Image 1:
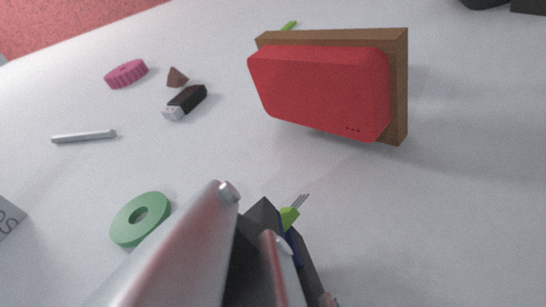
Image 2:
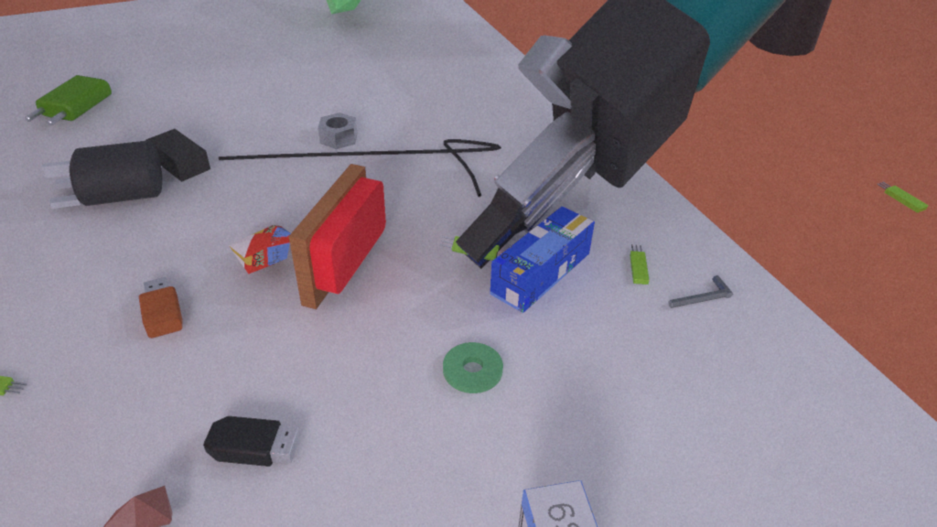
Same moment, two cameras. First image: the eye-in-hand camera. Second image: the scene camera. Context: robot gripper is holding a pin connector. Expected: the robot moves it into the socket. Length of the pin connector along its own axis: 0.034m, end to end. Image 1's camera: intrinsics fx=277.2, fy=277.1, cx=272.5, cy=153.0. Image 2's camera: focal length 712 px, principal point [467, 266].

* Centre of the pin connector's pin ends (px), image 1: [304, 194]
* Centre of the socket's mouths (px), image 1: [352, 129]
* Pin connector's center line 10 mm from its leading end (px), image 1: [287, 214]
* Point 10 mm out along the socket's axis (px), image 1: [339, 144]
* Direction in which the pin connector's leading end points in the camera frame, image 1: [0.65, -0.63, 0.42]
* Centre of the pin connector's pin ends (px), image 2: [441, 240]
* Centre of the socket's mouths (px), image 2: [378, 230]
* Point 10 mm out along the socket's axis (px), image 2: [394, 233]
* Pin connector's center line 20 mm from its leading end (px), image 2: [473, 248]
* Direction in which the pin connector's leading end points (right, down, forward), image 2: [-0.95, -0.22, 0.23]
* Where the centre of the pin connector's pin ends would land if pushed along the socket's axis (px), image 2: [381, 226]
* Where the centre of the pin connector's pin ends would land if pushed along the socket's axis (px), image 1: [359, 131]
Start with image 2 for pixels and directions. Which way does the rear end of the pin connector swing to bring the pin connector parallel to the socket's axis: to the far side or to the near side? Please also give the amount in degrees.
0°
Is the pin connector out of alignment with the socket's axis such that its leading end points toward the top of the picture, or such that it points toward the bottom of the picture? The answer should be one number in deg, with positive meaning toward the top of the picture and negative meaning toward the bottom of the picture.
0
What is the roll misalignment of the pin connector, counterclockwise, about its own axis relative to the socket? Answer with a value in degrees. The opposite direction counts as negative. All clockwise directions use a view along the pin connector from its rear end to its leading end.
35
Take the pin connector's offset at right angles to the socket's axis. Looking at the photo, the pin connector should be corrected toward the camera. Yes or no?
Yes
